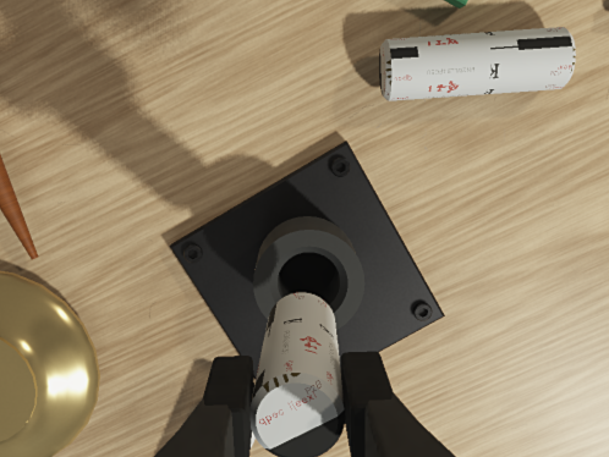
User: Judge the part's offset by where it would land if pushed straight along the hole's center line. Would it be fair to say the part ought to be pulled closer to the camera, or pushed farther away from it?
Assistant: pulled

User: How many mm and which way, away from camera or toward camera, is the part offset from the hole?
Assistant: 4.9 mm away from the camera.

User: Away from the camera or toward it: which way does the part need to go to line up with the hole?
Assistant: toward

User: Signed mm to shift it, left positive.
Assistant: -2.7 mm

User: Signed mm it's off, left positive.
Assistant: 2.7 mm

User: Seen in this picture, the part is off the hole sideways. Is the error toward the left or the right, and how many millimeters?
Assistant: Toward the left, 2.7 mm

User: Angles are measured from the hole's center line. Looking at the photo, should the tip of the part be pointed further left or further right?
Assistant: It should be pointed further left.

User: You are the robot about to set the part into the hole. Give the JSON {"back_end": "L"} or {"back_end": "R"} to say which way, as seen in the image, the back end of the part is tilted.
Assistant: {"back_end": "L"}

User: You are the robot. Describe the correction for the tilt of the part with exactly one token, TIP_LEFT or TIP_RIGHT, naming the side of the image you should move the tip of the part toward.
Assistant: TIP_LEFT
